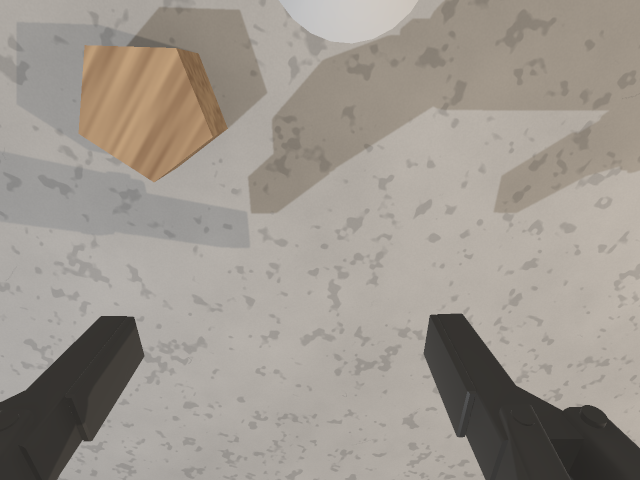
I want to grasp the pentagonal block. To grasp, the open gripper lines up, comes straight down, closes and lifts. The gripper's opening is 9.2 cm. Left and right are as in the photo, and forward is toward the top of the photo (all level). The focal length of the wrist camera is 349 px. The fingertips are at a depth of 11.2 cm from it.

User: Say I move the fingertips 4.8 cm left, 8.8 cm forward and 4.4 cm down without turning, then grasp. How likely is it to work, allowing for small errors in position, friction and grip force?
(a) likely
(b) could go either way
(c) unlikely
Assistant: a

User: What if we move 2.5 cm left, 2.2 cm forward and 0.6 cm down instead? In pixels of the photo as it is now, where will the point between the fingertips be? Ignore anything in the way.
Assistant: (202, 268)

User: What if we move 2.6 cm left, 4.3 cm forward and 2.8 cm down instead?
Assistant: (209, 183)

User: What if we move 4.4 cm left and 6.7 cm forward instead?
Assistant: (90, 115)

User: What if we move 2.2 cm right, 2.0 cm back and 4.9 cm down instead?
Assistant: (341, 299)

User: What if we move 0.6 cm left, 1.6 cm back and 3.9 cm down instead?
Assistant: (278, 305)

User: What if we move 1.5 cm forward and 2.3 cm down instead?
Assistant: (287, 260)

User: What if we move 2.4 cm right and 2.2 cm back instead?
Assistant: (356, 385)
